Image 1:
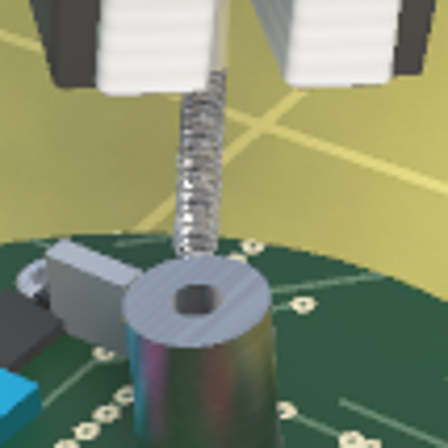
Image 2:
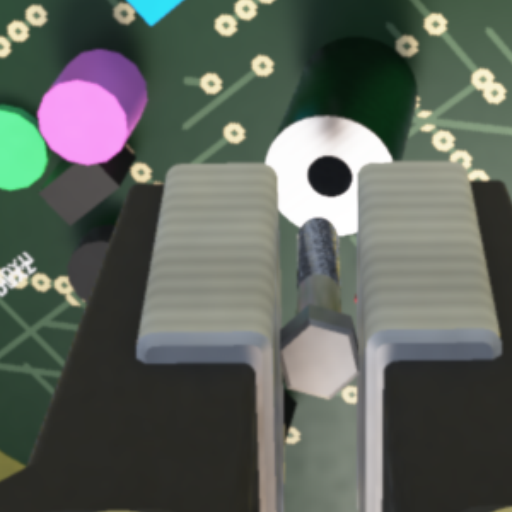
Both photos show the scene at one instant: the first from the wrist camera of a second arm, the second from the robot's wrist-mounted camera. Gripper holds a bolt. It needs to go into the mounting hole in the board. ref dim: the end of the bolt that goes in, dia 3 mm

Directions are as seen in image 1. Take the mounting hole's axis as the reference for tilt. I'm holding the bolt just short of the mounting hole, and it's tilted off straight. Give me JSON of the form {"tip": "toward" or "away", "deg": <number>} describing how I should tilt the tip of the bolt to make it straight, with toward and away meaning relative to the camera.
{"tip": "away", "deg": 11}
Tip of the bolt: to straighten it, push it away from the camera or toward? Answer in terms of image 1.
Away
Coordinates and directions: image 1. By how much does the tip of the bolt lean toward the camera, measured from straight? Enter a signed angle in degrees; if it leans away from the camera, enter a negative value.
11°
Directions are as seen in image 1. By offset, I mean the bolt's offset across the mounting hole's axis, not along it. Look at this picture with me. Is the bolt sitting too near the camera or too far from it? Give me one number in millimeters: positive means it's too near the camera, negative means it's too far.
+2 mm
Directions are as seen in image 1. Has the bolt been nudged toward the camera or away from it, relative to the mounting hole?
Toward it
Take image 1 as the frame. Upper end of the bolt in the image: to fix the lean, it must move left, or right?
left
